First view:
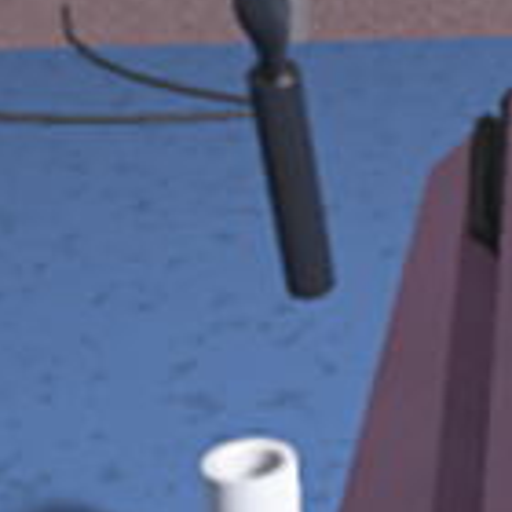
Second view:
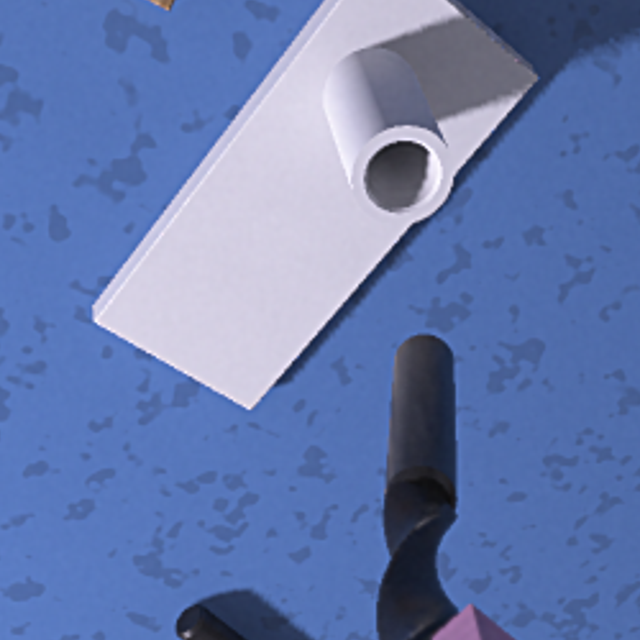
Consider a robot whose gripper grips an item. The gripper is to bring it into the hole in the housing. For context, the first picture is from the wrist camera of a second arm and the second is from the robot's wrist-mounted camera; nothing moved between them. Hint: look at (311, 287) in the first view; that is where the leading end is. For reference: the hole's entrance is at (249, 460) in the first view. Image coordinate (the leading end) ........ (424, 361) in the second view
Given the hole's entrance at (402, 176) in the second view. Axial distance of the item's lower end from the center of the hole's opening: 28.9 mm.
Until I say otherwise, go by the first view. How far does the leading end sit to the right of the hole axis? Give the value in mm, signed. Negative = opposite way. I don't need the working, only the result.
11.7

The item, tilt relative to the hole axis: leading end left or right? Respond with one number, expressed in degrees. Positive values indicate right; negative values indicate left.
6

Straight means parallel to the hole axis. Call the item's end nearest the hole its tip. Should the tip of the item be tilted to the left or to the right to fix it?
The tip should be tilted to the left.

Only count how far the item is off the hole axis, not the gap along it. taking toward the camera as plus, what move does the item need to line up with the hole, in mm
+3.4 mm

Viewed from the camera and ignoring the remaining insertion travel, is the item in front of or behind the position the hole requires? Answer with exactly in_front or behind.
behind

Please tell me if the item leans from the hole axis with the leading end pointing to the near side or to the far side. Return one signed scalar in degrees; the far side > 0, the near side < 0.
17

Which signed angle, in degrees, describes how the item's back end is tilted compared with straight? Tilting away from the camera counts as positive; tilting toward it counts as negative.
-17°
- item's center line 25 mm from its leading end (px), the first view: (289, 166)
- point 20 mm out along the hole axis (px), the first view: (242, 351)
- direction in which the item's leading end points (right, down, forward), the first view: [0.06, 0.81, 0.58]
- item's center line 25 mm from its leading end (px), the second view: (422, 435)
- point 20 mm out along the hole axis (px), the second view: (430, 248)
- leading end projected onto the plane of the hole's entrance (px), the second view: (385, 252)
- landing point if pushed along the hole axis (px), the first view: (319, 445)

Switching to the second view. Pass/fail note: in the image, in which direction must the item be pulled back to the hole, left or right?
Right

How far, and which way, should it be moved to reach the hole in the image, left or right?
6.2 mm right
